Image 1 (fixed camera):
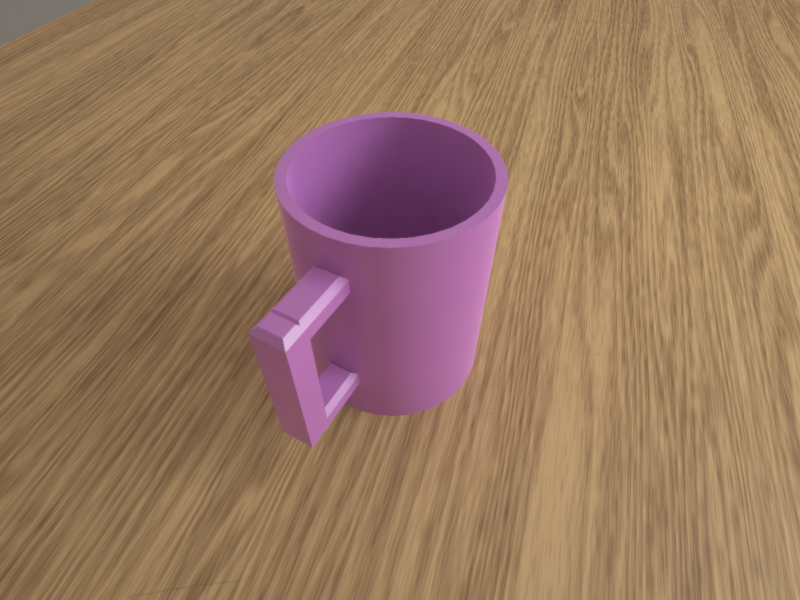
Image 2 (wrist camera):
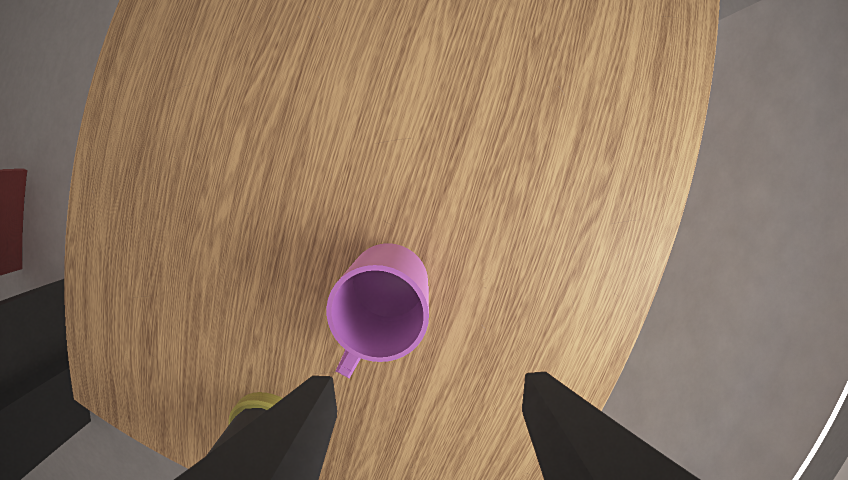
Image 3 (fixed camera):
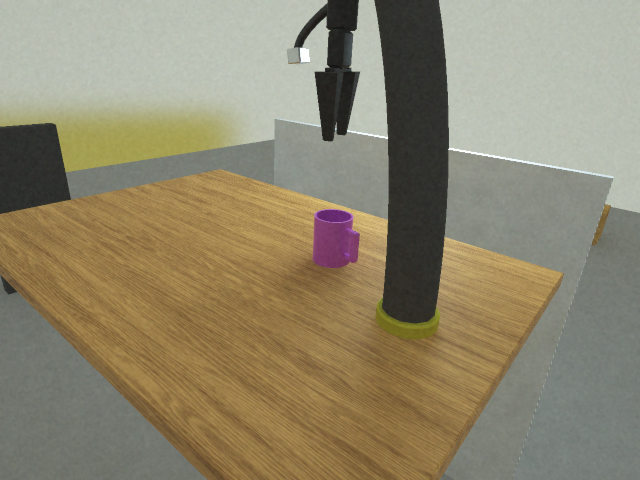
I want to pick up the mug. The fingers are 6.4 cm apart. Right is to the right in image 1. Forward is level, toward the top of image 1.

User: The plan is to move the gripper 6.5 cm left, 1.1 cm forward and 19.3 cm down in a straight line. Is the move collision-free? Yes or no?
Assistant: No
